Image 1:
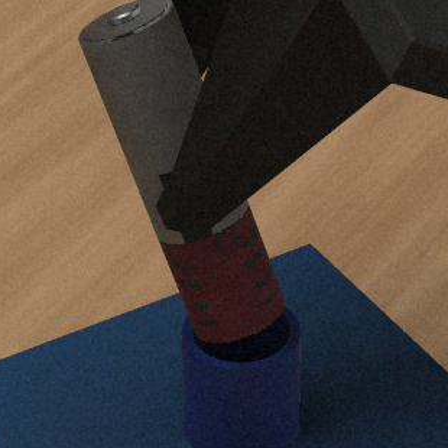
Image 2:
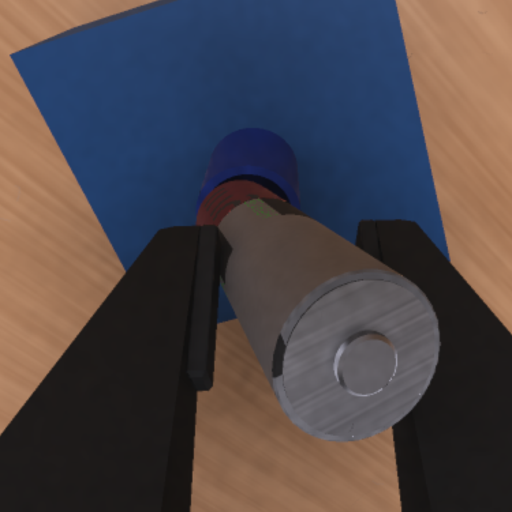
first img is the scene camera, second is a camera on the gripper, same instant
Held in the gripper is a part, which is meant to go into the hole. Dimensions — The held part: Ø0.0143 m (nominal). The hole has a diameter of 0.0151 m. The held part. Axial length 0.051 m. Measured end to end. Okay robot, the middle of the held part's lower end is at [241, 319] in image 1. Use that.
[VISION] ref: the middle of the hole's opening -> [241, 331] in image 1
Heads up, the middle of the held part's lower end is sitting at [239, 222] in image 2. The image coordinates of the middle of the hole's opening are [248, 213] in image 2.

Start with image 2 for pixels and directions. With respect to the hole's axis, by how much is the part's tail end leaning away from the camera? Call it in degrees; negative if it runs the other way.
-18.2

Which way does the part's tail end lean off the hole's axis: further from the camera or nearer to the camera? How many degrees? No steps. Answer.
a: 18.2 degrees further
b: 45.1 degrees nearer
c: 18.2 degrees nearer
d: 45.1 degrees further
c

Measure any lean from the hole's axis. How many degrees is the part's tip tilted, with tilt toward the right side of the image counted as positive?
-12.9°

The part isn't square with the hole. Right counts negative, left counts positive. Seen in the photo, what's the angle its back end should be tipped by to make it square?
12.9°

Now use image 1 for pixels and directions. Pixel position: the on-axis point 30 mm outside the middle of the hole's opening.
[240, 167]

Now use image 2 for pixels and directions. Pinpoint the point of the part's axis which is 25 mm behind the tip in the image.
[278, 265]

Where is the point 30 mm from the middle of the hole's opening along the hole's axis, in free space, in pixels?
[235, 330]

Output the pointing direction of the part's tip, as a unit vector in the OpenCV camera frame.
[-0.31, -0.15, 0.94]

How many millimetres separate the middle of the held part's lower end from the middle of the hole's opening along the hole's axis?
3.5 mm

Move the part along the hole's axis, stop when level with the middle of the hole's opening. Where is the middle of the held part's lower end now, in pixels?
[240, 212]

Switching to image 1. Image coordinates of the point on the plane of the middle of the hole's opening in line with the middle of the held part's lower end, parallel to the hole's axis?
[241, 336]

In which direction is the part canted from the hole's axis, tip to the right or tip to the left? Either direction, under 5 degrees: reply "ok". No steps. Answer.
Right

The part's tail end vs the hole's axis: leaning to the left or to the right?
Left
